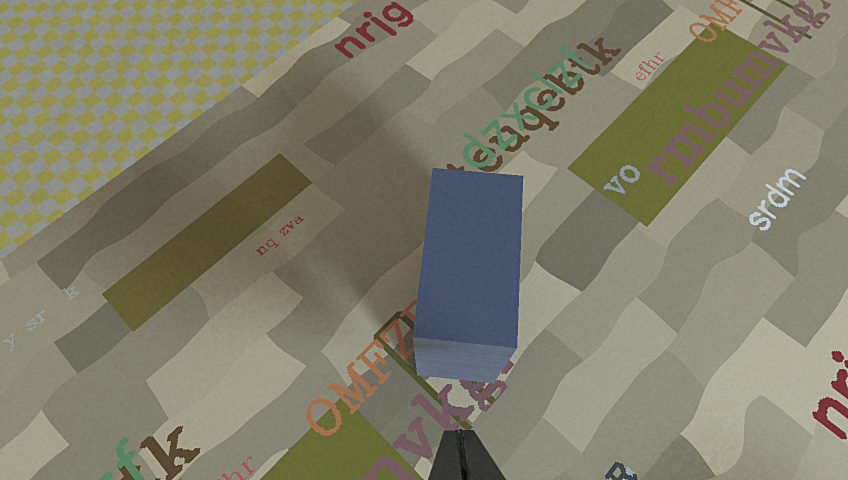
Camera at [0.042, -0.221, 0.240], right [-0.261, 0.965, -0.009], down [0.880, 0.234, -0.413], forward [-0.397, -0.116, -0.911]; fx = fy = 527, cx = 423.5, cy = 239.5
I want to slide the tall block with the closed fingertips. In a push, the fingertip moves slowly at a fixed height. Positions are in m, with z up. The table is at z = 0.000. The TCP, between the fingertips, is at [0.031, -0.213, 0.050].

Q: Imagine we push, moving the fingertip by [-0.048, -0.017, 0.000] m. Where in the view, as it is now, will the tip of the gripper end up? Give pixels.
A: [444, 306]

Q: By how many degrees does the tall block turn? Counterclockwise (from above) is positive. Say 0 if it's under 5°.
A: -7

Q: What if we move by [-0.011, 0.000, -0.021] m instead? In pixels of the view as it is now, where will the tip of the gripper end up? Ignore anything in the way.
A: [462, 425]

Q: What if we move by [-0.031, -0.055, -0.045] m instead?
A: [350, 352]

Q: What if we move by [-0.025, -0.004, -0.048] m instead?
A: [457, 394]

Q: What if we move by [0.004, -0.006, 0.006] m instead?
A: [438, 459]

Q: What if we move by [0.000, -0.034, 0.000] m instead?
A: [361, 424]

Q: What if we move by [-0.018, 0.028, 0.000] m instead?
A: [549, 421]
